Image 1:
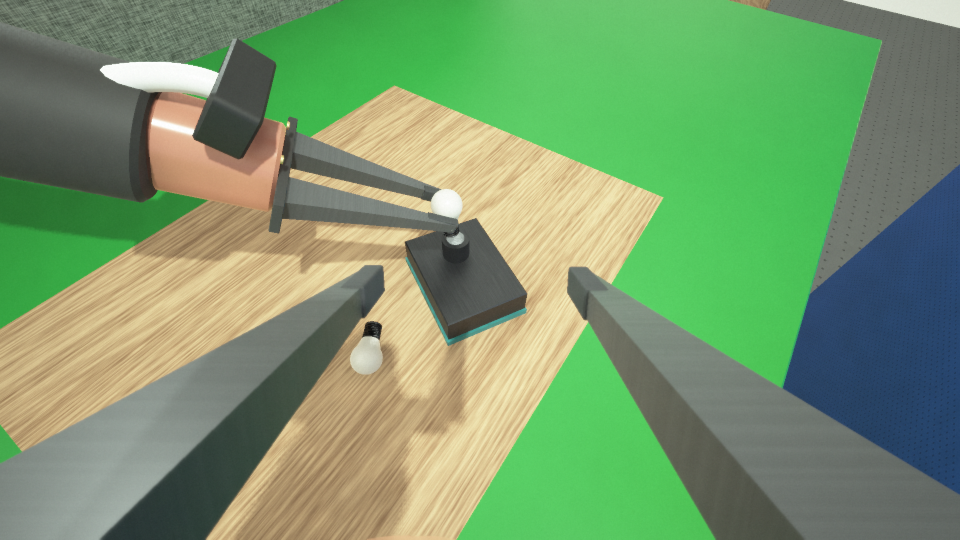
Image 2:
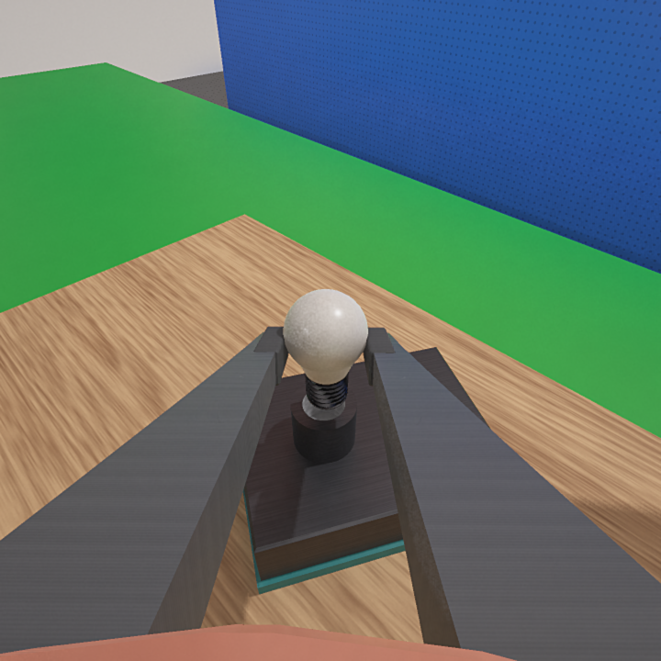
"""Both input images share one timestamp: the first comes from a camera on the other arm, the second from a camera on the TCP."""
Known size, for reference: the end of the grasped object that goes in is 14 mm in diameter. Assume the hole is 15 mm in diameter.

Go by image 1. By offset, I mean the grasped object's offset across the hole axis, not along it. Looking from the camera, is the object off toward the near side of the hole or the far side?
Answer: Near side
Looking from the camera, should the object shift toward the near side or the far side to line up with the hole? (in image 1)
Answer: Far side
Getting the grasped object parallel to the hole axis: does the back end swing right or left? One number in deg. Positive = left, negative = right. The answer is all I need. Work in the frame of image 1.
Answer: -5
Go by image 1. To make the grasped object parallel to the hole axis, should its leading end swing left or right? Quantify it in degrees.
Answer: 5 degrees left
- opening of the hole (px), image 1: [455, 238]
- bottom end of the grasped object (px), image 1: [451, 231]
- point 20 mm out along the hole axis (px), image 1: [455, 220]
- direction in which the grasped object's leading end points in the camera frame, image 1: [0.05, 0.60, 0.80]
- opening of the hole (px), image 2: [323, 403]
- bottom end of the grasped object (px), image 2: [326, 393]
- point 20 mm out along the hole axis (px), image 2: [323, 362]
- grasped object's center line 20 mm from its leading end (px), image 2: [326, 353]
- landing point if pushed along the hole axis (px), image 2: [327, 411]
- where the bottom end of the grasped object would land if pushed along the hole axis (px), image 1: [451, 239]
